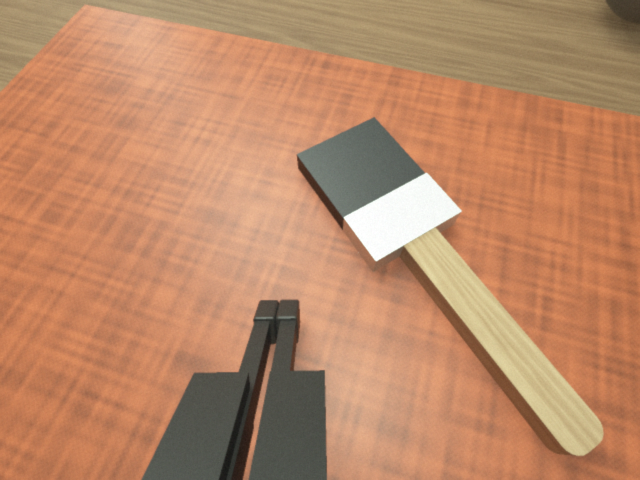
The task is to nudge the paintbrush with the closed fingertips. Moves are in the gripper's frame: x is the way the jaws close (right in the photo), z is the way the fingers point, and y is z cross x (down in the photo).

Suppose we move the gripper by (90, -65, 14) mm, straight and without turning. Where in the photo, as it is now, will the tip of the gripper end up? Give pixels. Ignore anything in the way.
(492, 150)

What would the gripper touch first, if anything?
Nothing
